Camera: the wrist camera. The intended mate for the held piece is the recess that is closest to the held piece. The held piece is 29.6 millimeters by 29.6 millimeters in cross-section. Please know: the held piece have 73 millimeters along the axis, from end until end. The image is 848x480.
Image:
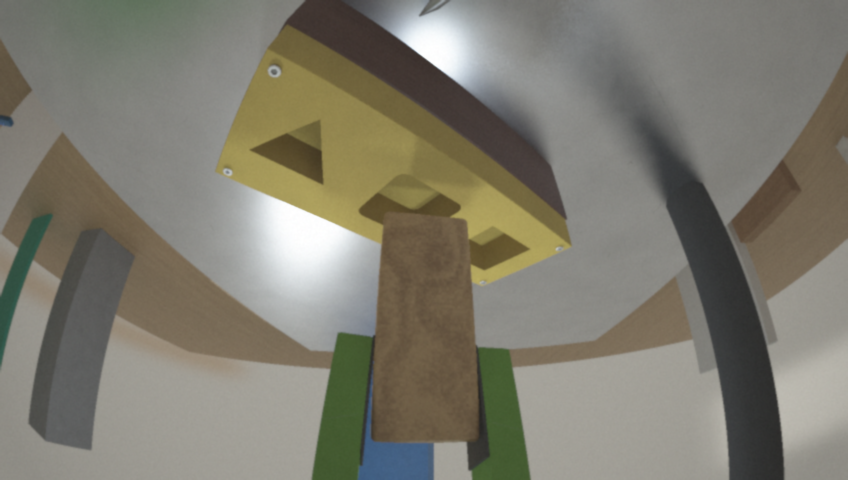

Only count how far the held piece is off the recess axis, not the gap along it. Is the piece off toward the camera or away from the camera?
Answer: toward the camera
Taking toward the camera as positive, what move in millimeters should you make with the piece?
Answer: -6.2 mm
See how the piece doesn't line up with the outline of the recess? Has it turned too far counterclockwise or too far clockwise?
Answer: counterclockwise
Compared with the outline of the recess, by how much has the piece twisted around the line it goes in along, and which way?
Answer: Anticlockwise, 31.9°.
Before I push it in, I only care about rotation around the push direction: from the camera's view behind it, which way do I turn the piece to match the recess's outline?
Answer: Clockwise
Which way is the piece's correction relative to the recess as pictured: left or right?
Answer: Left
